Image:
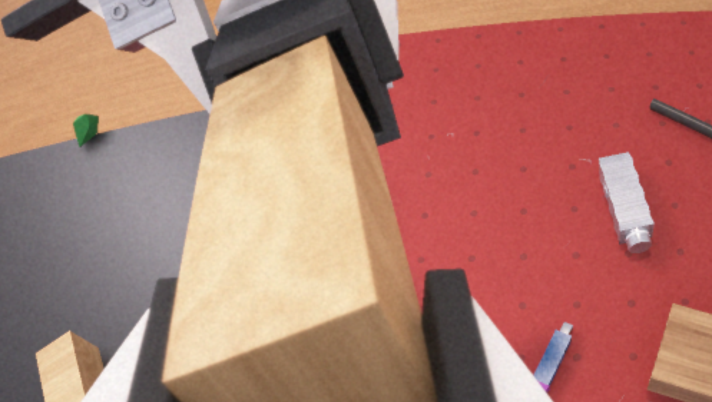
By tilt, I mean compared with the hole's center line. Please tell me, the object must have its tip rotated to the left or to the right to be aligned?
To the right.
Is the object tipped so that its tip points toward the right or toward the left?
Its tip points toward the left.
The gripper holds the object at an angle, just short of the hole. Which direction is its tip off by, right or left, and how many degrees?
Left, 2 degrees
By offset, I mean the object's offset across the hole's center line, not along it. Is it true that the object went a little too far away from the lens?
Yes
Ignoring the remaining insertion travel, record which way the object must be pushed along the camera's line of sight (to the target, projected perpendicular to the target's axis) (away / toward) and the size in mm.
Toward, 1.0 mm
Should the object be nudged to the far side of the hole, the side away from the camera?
No
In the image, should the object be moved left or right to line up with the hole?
Right
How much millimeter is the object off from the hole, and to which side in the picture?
2.2 mm to the left
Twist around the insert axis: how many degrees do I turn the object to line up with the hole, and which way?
2°, clockwise
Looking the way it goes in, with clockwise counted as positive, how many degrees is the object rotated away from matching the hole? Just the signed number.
-2
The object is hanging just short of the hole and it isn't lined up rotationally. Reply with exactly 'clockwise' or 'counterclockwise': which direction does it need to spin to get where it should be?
clockwise
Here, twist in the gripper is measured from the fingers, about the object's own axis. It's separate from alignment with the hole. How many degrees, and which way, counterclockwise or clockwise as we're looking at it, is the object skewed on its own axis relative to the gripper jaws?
23 degrees counterclockwise
